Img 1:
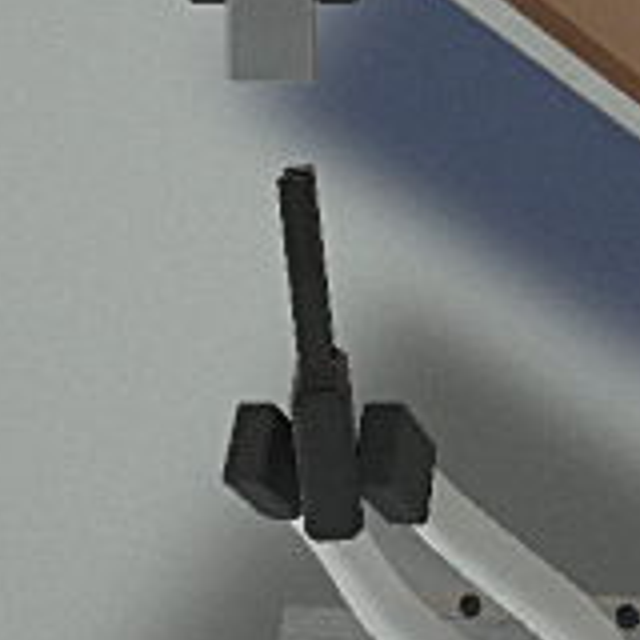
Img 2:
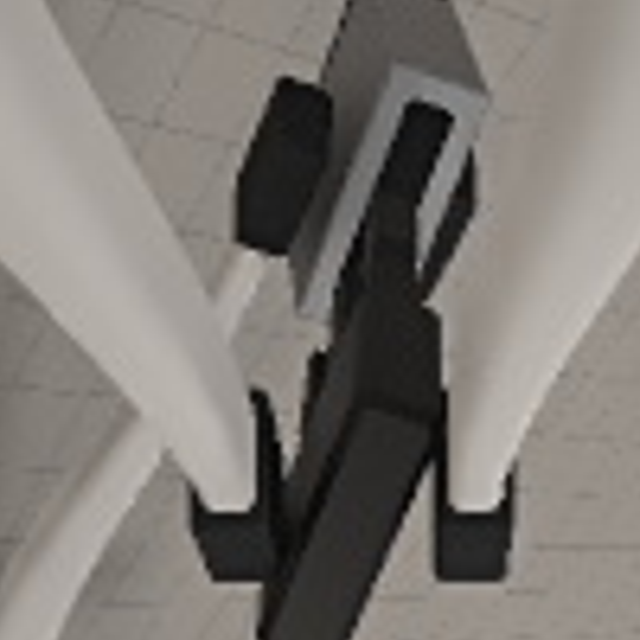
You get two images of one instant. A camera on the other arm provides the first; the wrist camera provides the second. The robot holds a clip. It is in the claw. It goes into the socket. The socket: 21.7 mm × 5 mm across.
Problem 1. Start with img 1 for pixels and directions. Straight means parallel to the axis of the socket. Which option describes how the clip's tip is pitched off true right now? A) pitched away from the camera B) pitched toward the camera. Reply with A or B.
A
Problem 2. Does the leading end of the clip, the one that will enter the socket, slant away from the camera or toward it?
away
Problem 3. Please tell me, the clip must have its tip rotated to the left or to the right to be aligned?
To the right.
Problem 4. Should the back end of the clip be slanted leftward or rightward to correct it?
It should be slanted leftward.
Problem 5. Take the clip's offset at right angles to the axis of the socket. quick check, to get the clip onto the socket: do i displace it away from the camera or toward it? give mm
away from the camera, 3.9 mm
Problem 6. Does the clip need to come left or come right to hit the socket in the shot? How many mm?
Left, 2.8 mm
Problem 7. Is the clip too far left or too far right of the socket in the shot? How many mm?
Right, 2.8 mm
